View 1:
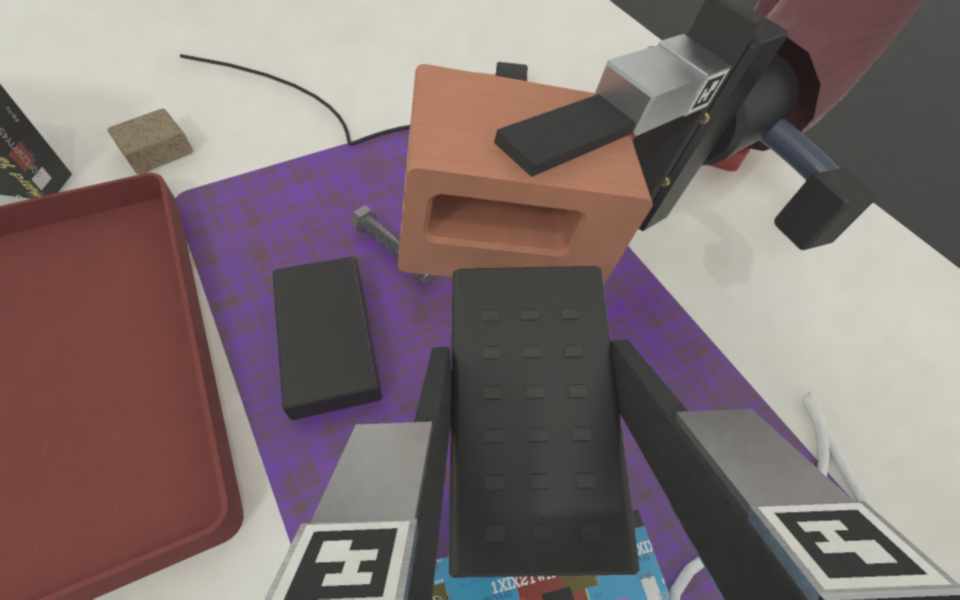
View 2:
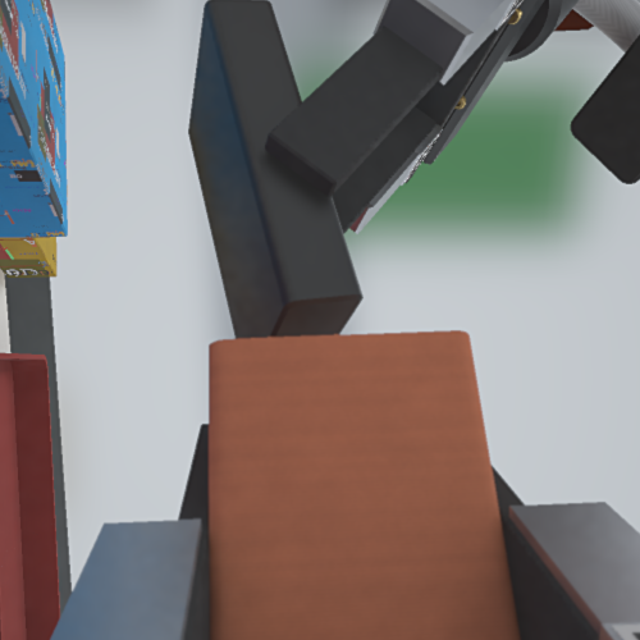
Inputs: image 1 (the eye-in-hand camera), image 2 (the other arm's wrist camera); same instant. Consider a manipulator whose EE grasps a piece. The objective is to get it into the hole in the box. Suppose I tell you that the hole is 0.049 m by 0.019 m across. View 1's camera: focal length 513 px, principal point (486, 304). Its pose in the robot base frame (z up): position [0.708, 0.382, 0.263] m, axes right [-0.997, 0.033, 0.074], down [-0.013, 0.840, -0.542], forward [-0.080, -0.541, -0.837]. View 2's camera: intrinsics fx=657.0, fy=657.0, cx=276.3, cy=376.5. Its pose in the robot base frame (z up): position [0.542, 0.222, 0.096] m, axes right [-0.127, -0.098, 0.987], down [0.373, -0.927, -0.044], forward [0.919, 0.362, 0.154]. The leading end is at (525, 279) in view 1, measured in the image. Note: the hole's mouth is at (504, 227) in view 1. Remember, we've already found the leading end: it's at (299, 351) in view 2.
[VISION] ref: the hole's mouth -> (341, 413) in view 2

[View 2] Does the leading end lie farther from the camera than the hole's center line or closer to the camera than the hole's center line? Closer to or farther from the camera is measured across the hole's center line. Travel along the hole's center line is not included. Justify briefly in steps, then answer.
View 2: leading end at (299, 351), hole at (341, 413)
View 1: leading end at (525, 279), hole at (504, 227)
Let g be the gap along the axis, d the offset away from view 2's camera, and s the offset to the right in view 2
s ≈ -8.9 mm
In view 2 it looks 15.4 mm out along the axis: 0.95 g - 0.31 d - 0.01 s = 15.4
In view 1 it looks 5.7 mm across the axis (right is positive): -0.93 d + 0.36 s = 5.7
Solving: g = 13.0 mm, d = -9.6 mm
So: Closer

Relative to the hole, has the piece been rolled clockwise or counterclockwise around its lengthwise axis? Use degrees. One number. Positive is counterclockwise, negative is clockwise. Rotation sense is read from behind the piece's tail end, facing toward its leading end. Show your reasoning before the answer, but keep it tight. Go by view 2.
Across its leading end, its midline runs from (266, 355) to (331, 347)
Matched to the hole, that would run from (266, 358) to (332, 344)
So it's rolled about 12° counterclockwise
So: 12

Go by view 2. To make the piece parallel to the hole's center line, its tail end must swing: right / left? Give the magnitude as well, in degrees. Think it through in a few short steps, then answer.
Leading end at (299, 351)
50 mm back along its center line: (254, 179)
If it were straight, that would be at (289, 177)
The difference has a component of 34.7 px left
At about 3.8 px/mm, that's 34.7 / 3.8 = 9.1 mm
Its tail end leans asin(9.1 / 50) = 10° that way, so its leading end points right
So: 10 degrees right

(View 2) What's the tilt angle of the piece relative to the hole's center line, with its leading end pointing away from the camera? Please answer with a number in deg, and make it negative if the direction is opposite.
2

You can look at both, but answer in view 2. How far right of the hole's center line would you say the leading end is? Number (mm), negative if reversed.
-8.9

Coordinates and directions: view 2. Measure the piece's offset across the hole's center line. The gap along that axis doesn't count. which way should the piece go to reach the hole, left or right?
right

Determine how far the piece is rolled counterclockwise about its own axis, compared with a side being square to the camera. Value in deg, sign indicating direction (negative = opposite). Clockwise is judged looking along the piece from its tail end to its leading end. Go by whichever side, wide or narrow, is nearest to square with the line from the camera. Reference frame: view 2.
20

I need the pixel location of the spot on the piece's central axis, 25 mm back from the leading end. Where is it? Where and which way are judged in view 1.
(529, 349)

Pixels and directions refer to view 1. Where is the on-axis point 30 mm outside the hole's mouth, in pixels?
(510, 300)

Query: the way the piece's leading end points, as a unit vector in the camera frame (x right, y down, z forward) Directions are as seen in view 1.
[-0.02, -0.90, 0.43]

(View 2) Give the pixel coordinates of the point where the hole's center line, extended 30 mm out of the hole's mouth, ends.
(332, 303)

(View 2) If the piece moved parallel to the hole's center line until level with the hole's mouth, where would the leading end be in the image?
(302, 403)

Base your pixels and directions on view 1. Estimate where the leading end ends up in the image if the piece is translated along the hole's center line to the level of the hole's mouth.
(522, 249)
